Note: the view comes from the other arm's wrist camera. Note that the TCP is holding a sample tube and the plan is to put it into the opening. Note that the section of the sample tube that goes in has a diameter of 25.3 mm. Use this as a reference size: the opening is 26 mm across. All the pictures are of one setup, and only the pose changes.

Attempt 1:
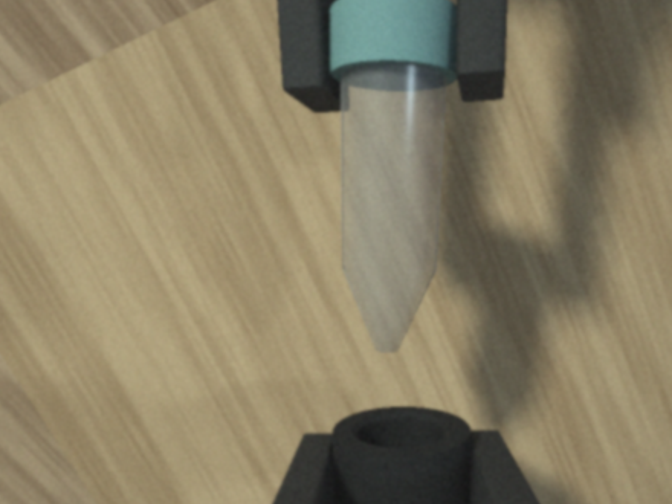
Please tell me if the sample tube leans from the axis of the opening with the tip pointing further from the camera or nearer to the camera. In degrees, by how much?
4 degrees further

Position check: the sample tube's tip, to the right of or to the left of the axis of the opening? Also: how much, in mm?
4 mm left

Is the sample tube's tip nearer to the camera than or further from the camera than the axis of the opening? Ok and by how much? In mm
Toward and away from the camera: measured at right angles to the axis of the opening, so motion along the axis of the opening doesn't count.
0 mm

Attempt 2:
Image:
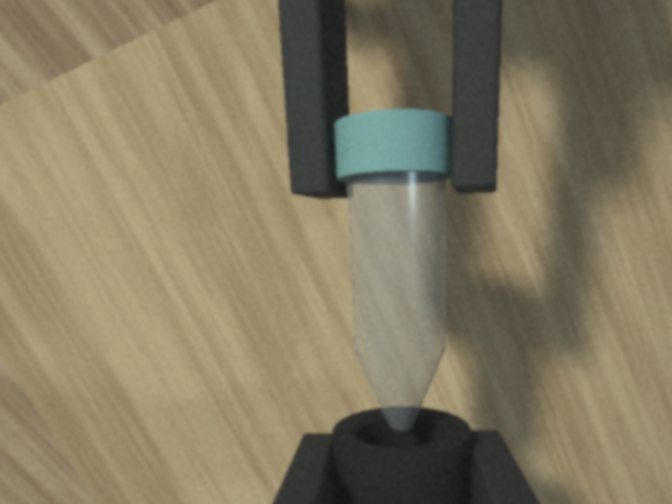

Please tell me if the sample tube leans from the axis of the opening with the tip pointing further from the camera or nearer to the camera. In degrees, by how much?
0 degrees

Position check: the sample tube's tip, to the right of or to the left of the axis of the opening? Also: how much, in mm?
0 mm

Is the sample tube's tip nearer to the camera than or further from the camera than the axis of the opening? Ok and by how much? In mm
0 mm

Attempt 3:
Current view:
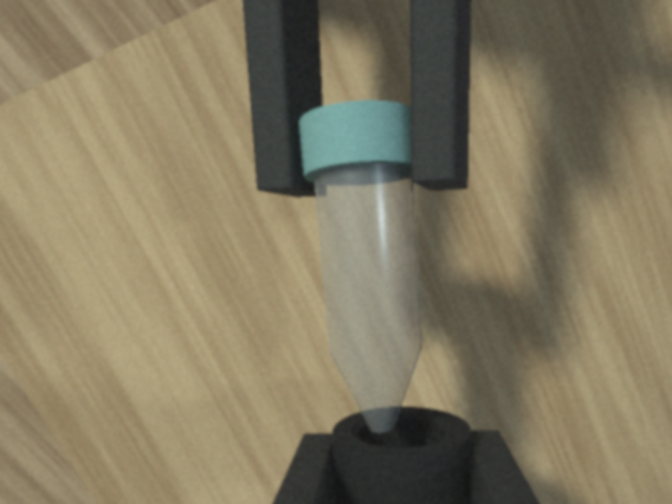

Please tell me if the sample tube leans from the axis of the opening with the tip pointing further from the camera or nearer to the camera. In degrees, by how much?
4 degrees nearer

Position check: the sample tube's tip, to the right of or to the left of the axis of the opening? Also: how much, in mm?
6 mm left

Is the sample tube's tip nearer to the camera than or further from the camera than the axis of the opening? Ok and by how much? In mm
5 mm nearer

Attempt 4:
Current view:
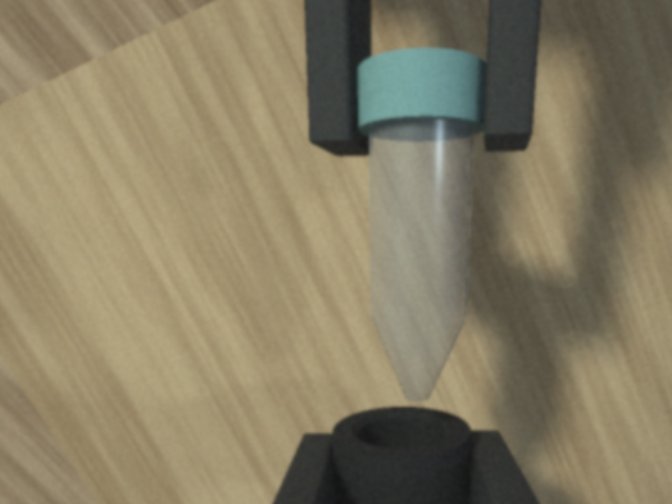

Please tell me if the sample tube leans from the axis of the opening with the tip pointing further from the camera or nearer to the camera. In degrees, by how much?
1 degree further

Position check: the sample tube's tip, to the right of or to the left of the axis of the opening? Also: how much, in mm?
5 mm right

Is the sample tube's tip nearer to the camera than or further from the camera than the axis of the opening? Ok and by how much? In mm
5 mm nearer

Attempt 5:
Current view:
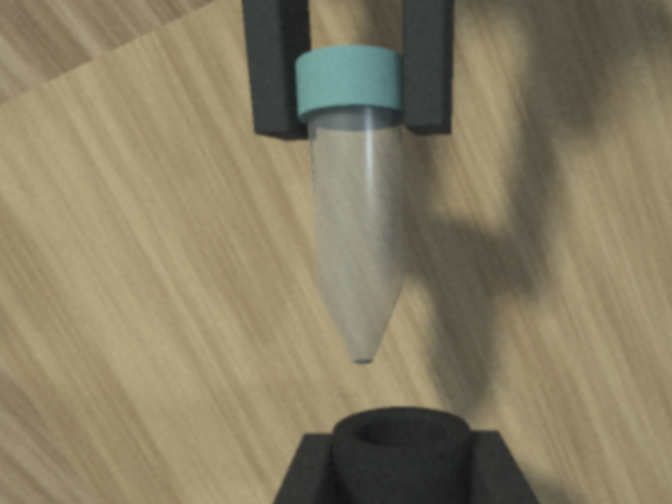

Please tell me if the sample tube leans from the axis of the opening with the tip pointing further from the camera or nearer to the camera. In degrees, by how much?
0 degrees

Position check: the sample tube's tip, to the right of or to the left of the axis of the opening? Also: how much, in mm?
11 mm left

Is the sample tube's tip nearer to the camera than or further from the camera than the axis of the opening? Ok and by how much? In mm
11 mm further

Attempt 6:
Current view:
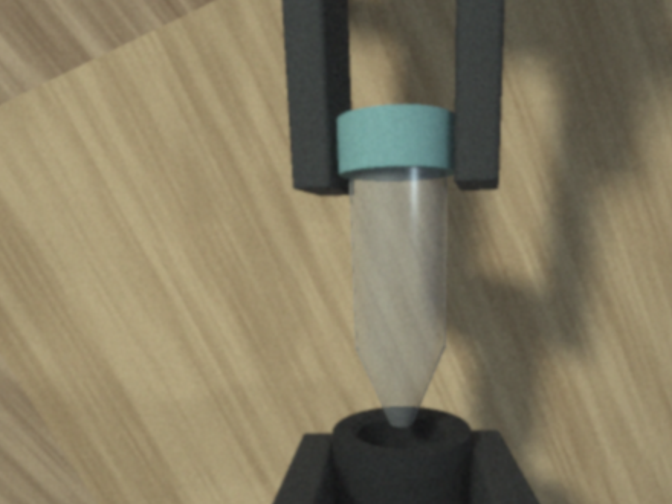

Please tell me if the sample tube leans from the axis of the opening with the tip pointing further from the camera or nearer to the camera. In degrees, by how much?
0 degrees

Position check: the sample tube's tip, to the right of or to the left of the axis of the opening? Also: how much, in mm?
0 mm

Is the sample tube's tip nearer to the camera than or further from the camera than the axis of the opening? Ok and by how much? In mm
0 mm

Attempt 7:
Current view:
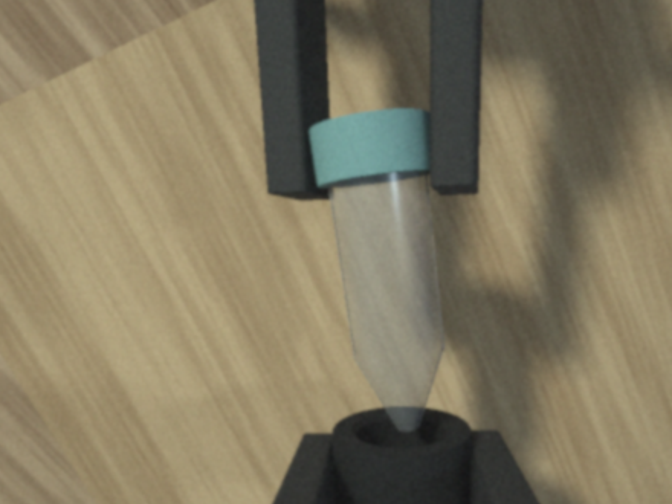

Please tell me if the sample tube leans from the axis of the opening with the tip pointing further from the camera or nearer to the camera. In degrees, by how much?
2 degrees further

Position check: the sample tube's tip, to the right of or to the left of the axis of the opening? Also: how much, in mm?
2 mm right

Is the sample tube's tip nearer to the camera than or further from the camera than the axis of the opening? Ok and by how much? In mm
0 mm
